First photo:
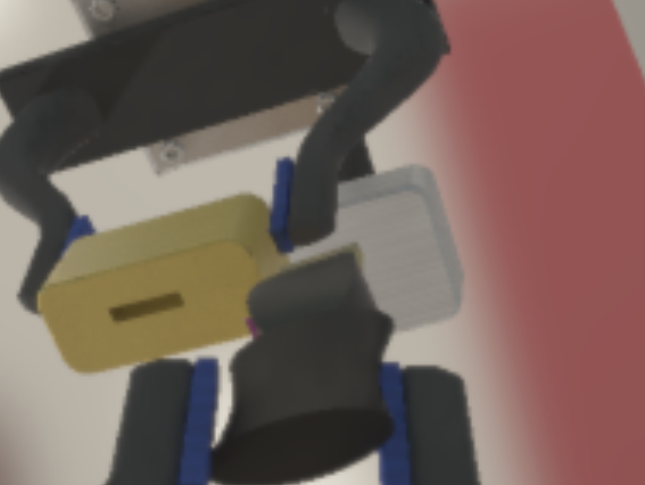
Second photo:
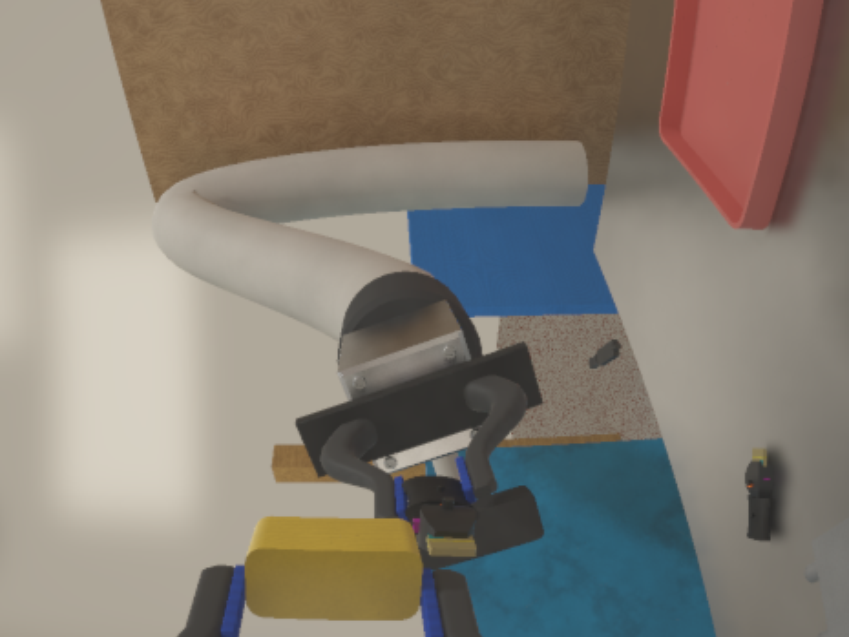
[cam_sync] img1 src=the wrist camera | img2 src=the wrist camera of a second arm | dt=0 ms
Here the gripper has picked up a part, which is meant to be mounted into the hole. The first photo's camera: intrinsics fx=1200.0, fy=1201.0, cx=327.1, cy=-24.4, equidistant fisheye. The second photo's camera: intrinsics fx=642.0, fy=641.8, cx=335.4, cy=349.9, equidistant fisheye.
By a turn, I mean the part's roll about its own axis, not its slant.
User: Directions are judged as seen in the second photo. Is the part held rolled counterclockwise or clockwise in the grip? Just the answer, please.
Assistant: clockwise
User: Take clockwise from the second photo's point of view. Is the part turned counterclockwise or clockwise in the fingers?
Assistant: clockwise
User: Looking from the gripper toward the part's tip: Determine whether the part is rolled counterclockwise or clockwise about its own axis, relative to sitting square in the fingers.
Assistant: counterclockwise
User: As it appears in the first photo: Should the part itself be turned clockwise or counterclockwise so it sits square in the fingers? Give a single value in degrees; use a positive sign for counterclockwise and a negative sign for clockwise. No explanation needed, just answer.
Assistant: -23.5
